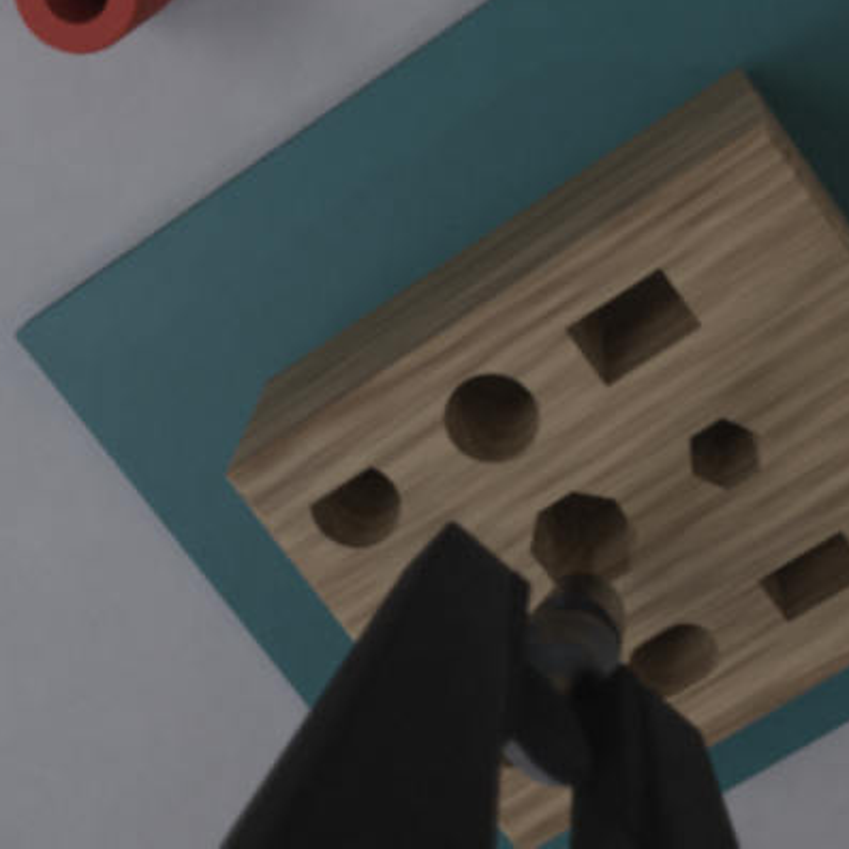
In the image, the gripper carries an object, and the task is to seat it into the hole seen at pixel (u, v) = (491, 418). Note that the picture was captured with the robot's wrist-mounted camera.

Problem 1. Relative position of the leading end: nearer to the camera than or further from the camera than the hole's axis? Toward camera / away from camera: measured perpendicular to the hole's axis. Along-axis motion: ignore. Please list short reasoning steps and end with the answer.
Leading end at (584, 615), hole at (491, 418)
Gap along the axis ≈ 9.3 mm
Pushed straight in, it lands at (582, 573)
Its miss has a component of 151.4 px further from the camera
Scale that way ≈ 7.88 px/mm
Offset = 151.4 / 7.88 = 19.2 mm
Answer: further
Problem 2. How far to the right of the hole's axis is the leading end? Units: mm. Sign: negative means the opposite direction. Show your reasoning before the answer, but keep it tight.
Leading end at (584, 615), hole at (491, 418)
Gap along the axis ≈ 9.3 mm
Pushed straight in, it lands at (582, 573)
Its miss has a component of 94.7 px to the right
Scale that way ≈ 8.55 px/mm
Offset = 94.7 / 8.55 = 11.1 mm
Answer: 11.1
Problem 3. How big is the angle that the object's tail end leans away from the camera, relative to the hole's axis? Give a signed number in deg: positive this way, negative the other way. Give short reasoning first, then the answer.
If it were straight, the object would be seen about 30° from end-on
It's seen about 5° from end-on
Its tail end leans 30 - 5 = 25° nearer to the camera, so its leading end points further from the camera
Answer: -25
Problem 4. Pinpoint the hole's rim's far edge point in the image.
(491, 463)
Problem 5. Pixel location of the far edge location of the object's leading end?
(582, 650)
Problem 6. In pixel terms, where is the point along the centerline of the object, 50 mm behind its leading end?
(563, 663)
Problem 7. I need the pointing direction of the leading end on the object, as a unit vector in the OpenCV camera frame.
[0.12, 0.24, 0.96]
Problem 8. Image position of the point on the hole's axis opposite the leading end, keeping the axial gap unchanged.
(488, 453)
